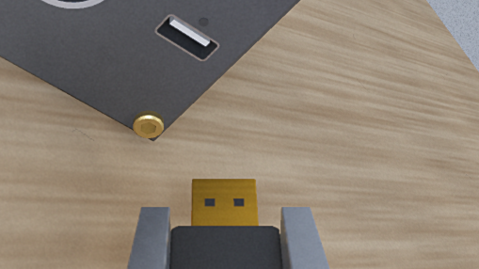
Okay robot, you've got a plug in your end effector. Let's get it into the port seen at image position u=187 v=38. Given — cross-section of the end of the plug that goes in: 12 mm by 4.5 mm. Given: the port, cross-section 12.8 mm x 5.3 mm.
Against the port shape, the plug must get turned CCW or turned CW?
CW
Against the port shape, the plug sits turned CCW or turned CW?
CCW
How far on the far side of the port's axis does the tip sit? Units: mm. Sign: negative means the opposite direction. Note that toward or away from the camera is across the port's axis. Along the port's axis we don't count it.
14
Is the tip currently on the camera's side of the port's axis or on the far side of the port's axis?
far side
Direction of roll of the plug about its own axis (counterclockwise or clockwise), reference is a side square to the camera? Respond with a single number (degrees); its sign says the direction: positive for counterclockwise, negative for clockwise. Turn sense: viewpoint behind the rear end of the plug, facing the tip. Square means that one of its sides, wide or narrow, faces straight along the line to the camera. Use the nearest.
-2
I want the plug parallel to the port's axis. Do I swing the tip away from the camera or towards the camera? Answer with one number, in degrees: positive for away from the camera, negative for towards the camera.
3
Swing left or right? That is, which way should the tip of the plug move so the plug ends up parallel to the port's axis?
left
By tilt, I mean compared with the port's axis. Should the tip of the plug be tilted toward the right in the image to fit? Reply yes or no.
no
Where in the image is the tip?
(223, 185)
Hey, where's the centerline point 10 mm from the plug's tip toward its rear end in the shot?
(224, 229)
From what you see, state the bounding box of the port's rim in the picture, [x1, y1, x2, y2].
[155, 14, 218, 60]
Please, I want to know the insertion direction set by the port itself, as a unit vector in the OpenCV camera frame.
[-0.03, -0.56, 0.83]
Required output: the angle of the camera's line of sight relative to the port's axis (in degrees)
37
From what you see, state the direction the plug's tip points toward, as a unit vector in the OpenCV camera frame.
[0.00, -0.60, 0.80]
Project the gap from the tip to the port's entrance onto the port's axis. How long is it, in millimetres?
29 mm
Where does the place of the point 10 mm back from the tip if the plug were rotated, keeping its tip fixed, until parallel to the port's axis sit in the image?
(226, 227)
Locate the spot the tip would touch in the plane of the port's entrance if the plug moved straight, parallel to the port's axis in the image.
(217, 86)
